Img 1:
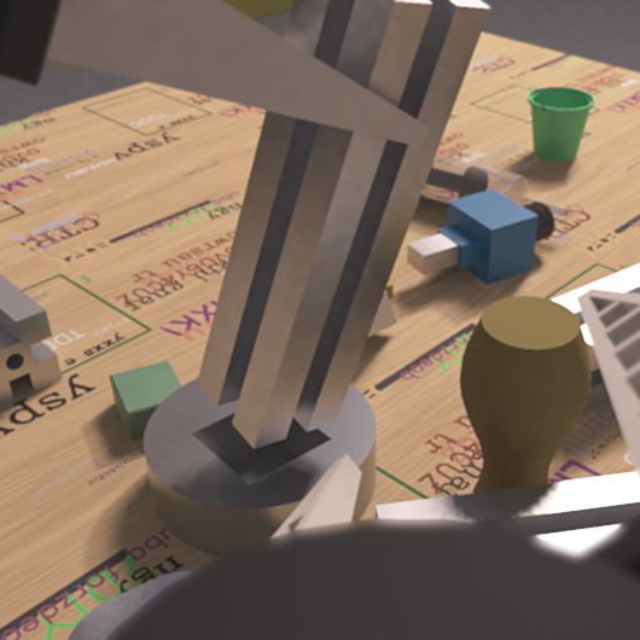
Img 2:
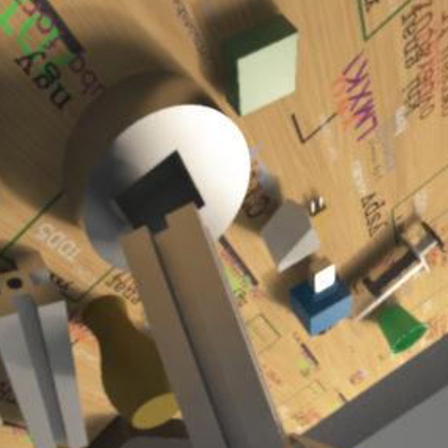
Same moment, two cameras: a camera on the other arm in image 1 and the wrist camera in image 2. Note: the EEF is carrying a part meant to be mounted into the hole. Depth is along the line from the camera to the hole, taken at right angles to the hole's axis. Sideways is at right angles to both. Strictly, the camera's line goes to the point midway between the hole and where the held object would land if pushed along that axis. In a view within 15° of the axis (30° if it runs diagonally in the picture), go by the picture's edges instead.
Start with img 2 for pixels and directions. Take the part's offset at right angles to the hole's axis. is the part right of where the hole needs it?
no
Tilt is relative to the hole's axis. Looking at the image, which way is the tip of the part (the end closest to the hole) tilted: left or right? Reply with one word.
right
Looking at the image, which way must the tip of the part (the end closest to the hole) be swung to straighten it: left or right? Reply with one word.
left
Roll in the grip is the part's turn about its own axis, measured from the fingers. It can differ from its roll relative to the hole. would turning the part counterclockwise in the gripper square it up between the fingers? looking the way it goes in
yes
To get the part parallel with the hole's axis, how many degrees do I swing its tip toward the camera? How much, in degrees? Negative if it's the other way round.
-12.7
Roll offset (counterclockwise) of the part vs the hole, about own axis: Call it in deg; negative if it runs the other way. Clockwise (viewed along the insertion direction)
-0.6
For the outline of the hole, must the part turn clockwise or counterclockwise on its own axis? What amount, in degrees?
Counterclockwise, 0.6°
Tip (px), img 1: (267, 402)
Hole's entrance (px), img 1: (261, 436)
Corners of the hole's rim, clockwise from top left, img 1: (191, 433), (272, 393), (331, 439), (248, 484)
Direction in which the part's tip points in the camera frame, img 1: [-0.32, 0.77, 0.56]
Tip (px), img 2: (168, 238)
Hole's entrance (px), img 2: (160, 203)
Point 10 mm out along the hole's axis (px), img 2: (172, 220)
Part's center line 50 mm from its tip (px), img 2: (212, 358)
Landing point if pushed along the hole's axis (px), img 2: (150, 211)
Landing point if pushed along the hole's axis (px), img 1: (270, 444)
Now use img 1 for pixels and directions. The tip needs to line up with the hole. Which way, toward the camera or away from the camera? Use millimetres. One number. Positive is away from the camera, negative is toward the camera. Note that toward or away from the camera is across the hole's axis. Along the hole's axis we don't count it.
4.2
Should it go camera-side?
No.
